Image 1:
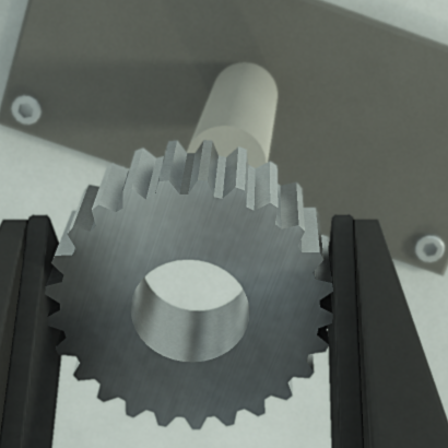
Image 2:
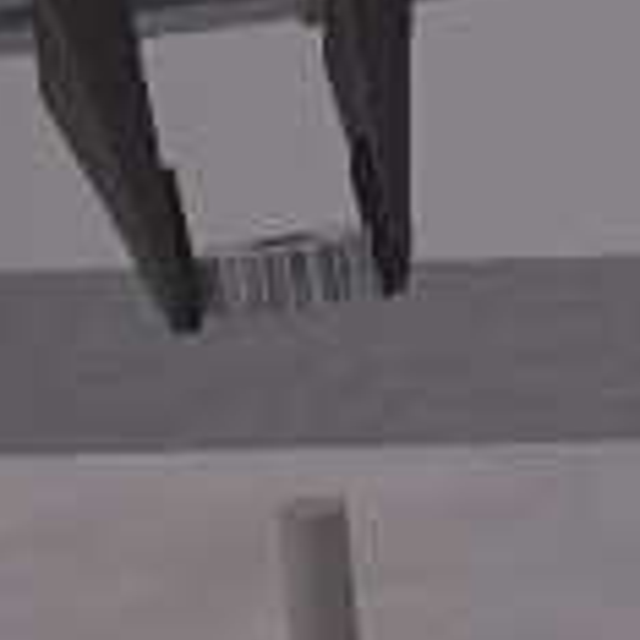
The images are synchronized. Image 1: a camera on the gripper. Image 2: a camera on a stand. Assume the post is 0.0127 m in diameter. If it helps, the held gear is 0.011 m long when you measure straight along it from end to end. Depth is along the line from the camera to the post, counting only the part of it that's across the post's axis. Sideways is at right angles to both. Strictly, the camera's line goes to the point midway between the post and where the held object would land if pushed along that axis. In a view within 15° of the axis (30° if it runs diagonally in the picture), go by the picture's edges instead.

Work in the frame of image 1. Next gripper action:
Tilt the held gear's rear end 4° left and 4° closer to the camera, pivoting on its leading end. Move the held gear 0.7 mm farther from the camera. Then guide it straight on.
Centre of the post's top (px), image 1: (225, 165)
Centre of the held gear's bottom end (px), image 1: (196, 263)
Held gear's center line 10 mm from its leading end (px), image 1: (190, 306)
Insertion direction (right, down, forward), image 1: [0.05, -0.35, 0.93]
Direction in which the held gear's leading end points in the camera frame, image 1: [0.00, -0.44, 0.90]
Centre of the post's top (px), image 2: (311, 507)
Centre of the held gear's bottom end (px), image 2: (292, 300)
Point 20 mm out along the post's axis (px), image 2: (301, 405)
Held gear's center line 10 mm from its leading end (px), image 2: (283, 247)
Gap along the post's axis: 40.4 mm
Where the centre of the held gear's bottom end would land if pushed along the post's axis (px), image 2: (312, 508)
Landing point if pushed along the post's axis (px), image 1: (225, 160)

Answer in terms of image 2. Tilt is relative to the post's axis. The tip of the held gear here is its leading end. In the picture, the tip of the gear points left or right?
right

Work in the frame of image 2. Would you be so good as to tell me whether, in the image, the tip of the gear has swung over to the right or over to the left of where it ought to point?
It has swung 3° over to the right.

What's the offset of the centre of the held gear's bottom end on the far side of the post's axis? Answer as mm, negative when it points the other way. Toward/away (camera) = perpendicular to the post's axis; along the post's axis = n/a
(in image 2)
-0.7

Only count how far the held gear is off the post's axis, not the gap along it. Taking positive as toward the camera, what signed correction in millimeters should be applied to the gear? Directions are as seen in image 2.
-0.7 mm

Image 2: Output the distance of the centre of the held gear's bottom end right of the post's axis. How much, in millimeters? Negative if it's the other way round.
0.2
